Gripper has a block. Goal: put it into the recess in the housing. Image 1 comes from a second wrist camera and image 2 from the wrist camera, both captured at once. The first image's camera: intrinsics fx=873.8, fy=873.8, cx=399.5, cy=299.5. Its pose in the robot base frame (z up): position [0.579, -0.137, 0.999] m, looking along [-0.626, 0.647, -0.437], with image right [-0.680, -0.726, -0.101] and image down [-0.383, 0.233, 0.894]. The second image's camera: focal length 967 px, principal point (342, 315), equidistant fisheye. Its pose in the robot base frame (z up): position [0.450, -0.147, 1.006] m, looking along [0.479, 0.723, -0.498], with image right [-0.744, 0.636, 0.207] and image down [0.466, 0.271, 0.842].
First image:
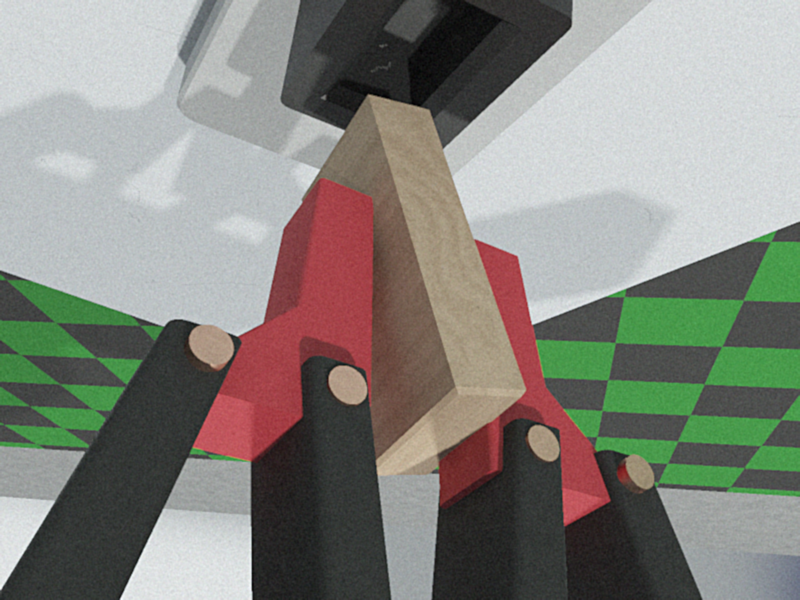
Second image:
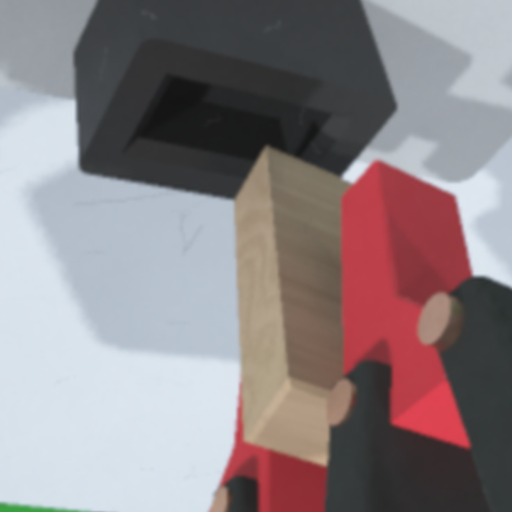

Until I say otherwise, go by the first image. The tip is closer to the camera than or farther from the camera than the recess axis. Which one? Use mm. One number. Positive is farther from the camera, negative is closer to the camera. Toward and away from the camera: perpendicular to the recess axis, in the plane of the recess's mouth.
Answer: 10.8
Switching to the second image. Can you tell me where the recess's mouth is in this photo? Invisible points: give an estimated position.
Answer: (238, 135)
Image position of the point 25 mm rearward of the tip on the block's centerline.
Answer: (339, 313)
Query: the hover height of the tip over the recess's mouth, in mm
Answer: 8.3 mm
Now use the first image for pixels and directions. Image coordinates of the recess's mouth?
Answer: (414, 65)
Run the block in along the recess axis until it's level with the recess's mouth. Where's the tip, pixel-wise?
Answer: (368, 108)
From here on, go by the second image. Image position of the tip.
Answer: (320, 201)
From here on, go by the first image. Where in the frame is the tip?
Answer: (361, 153)
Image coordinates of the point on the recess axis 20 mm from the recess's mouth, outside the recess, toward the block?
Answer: (400, 184)
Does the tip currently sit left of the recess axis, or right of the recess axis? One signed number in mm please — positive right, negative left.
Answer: -5.8
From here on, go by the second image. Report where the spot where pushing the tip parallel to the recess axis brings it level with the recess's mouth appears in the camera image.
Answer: (309, 157)
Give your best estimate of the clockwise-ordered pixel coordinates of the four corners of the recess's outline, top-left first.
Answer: (174, 86), (335, 124), (293, 179), (139, 148)
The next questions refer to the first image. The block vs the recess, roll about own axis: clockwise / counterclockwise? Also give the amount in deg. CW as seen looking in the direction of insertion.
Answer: clockwise, 2°
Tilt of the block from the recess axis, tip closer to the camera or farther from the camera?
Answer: farther
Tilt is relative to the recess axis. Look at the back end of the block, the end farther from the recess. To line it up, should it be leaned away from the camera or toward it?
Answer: Away
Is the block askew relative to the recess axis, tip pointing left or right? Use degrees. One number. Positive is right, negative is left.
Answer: -18
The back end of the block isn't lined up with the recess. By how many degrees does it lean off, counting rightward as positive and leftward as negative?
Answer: +18°
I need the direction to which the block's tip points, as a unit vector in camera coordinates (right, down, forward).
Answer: [-0.23, -0.83, 0.52]
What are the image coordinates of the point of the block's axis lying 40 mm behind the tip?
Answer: (428, 391)
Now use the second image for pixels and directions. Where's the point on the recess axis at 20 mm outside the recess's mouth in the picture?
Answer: (260, 250)
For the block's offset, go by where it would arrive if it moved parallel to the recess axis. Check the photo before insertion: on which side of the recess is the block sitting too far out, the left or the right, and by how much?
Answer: The right, 9.2 mm
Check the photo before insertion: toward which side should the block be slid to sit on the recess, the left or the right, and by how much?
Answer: The left, 9.2 mm
